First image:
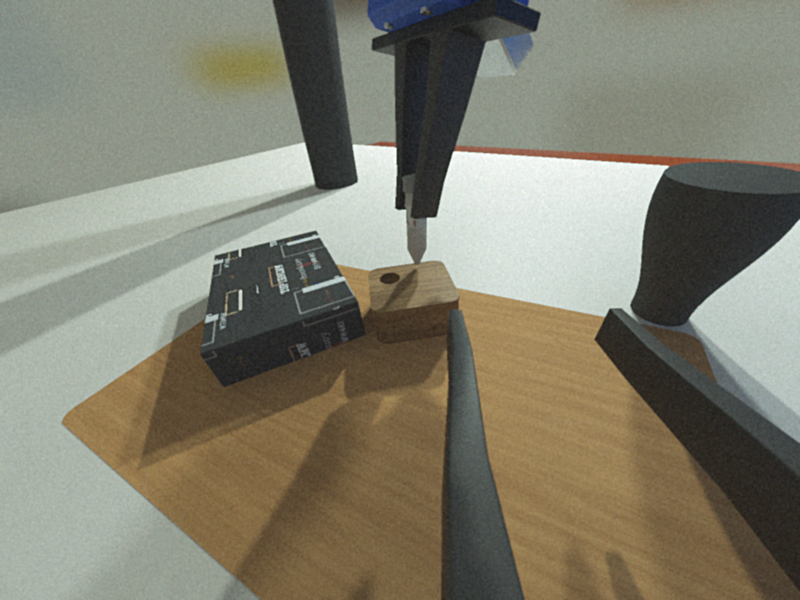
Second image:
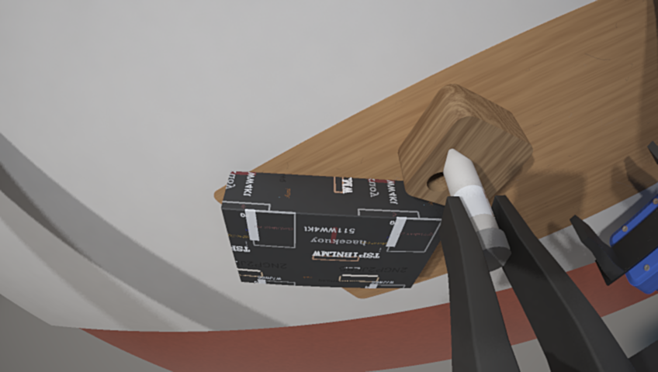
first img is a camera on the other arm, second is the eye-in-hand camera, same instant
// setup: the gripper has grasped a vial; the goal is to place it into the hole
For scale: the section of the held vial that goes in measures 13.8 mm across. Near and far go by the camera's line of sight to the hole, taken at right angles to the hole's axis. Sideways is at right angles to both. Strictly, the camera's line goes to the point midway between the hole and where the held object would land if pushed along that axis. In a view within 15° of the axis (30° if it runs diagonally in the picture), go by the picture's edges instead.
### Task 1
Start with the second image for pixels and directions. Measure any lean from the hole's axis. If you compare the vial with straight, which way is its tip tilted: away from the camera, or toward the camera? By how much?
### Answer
Away from the camera, 4 degrees
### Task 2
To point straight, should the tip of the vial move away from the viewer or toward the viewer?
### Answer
toward
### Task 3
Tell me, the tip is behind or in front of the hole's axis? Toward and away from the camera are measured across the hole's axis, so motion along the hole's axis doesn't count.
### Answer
In front
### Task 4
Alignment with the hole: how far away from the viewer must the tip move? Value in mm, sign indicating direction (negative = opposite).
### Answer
21.1
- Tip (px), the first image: x=417, y=264
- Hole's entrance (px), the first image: x=389, y=278
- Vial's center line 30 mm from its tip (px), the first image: x=416, y=224
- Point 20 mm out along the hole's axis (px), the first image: x=386, y=252
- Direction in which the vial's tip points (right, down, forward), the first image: [0.04, 0.83, 0.56]
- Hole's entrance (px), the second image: x=440, y=181
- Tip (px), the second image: x=451, y=151
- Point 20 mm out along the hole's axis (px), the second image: x=449, y=212
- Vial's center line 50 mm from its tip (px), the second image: x=482, y=238
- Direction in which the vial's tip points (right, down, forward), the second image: [0.02, -0.69, 0.72]
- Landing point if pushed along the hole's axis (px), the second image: x=450, y=147
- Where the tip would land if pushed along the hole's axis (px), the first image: x=417, y=267
